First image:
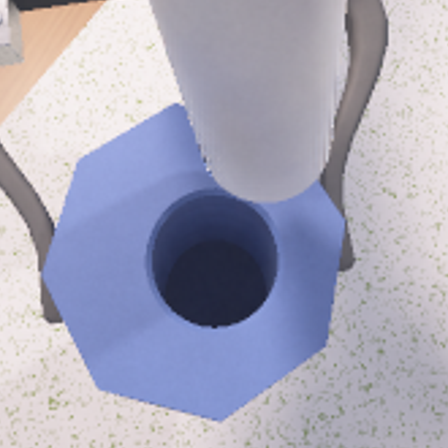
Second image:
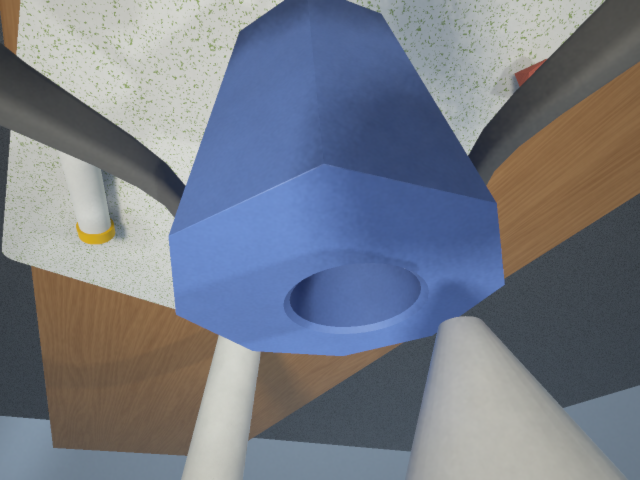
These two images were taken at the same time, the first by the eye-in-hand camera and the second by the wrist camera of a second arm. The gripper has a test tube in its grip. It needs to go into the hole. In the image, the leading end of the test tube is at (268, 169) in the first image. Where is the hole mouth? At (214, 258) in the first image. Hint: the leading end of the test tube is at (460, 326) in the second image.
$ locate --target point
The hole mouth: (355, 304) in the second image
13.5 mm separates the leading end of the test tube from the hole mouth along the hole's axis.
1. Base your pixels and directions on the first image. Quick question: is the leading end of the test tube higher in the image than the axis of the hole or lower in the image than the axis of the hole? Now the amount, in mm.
Higher, 17.8 mm
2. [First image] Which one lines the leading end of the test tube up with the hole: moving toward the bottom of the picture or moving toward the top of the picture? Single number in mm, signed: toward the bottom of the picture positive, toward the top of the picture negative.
+17.8
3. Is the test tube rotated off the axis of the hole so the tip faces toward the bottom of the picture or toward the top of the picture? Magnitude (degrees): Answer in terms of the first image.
Down, 1°
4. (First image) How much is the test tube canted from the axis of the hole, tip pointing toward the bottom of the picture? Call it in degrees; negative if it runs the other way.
+1
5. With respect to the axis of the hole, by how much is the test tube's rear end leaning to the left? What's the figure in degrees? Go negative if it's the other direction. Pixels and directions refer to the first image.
+5
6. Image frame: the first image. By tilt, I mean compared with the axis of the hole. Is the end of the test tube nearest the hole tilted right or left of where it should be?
right
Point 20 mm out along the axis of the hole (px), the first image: (214, 242)
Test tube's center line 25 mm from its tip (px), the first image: (265, 136)
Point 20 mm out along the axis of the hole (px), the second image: (368, 399)
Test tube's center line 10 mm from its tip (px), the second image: (479, 391)
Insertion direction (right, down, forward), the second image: [-0.05, -0.77, 0.64]
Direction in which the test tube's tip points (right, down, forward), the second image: [0.03, -0.75, 0.66]
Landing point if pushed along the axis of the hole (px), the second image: (436, 259)
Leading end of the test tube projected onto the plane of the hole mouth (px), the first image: (266, 183)
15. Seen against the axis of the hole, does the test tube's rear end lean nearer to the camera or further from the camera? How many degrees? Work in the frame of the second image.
Nearer, 3°
